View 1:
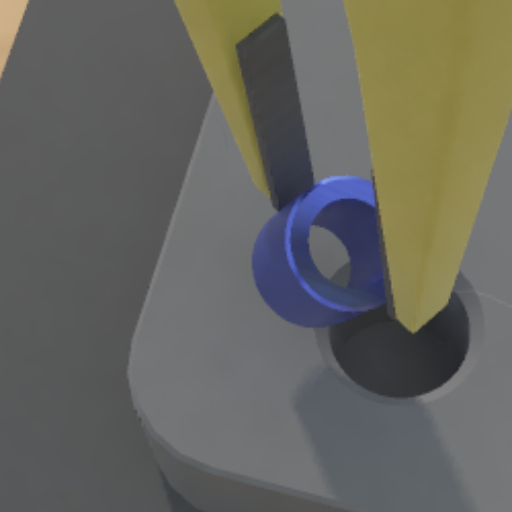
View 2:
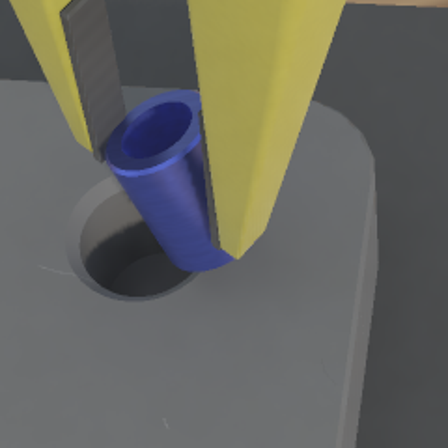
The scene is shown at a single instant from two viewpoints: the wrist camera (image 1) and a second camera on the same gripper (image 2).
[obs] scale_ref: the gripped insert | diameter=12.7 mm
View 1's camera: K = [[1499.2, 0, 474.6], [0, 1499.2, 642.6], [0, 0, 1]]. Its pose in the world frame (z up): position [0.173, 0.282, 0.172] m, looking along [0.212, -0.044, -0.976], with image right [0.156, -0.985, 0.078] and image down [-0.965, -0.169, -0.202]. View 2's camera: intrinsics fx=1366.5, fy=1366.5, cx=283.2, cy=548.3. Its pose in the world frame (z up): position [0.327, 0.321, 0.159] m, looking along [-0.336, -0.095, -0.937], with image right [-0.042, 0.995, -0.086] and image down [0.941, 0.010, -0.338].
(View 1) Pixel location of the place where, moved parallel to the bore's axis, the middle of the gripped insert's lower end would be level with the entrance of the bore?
(313, 286)
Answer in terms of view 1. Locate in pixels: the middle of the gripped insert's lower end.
(312, 266)
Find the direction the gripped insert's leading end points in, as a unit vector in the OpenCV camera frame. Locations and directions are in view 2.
[0.39, 0.53, 0.75]
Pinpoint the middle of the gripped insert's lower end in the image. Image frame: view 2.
(216, 229)
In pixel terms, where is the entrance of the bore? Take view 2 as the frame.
(140, 233)
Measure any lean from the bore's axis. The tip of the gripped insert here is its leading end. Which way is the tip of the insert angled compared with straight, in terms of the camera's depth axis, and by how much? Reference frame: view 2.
Toward the camera, 19°
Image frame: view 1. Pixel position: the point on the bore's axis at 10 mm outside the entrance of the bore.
(403, 284)
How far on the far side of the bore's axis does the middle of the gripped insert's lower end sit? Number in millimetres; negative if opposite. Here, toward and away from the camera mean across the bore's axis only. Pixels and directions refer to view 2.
-5.5
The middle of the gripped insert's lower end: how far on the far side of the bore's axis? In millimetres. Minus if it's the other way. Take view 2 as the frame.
-5.5
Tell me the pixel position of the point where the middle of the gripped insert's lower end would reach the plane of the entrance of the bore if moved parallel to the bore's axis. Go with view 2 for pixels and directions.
(222, 252)
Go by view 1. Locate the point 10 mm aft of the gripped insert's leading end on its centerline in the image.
(337, 251)
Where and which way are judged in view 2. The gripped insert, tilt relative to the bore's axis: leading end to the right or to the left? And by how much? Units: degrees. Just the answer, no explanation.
14° right
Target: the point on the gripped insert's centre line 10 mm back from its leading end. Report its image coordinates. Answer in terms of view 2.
(177, 164)
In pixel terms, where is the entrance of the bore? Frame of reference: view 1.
(400, 325)
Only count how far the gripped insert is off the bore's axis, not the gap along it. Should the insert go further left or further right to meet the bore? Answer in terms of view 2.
left
